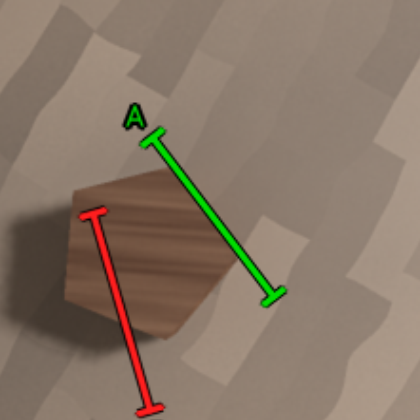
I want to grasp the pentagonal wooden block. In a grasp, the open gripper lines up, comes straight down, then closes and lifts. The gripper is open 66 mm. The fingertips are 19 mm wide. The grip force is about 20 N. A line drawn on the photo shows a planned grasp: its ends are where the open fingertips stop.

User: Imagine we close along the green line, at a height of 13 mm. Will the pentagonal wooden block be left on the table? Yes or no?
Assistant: No
